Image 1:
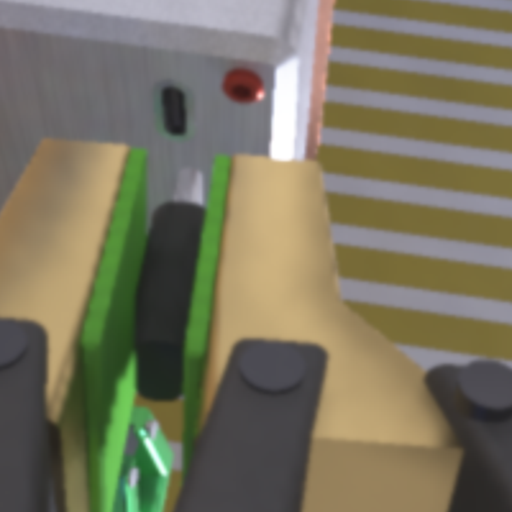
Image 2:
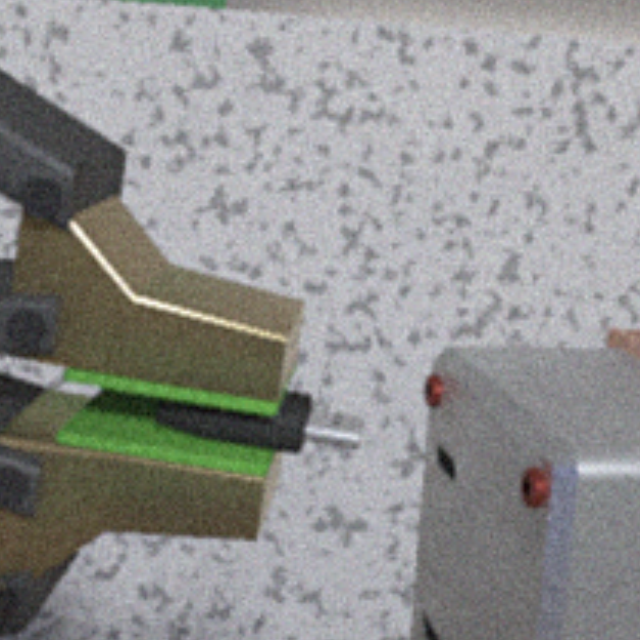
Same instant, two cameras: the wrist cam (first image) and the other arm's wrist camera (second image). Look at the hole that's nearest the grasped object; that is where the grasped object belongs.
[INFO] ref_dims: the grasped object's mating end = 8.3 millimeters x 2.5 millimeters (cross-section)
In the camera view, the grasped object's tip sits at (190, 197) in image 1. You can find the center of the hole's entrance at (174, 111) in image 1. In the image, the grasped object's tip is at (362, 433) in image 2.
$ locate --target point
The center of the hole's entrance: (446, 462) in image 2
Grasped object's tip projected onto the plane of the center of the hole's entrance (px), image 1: (210, 116)

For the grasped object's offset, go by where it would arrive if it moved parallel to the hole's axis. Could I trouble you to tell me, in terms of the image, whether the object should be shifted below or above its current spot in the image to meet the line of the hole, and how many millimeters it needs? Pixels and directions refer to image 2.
Below, 4 mm

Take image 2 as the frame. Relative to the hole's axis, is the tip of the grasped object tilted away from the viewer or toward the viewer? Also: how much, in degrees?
Toward, 14°

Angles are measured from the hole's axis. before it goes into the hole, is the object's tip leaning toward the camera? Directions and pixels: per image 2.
yes
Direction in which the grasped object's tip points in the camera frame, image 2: [0.99, 0.16, 0.03]
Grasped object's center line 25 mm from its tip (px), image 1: (159, 370)
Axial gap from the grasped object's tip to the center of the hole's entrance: 11 mm

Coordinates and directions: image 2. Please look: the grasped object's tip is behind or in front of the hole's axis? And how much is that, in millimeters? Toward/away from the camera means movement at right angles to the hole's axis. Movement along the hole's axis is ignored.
In front, 1 mm

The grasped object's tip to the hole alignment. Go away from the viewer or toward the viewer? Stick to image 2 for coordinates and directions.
Away
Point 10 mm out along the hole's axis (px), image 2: (371, 463)

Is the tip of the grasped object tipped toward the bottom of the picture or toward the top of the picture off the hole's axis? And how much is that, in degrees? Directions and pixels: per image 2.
Down, 10°
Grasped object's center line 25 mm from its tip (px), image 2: (164, 400)
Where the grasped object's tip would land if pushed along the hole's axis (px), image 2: (449, 432)
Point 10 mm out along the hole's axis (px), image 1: (155, 181)
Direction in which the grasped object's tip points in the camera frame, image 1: [0.04, -0.61, 0.79]
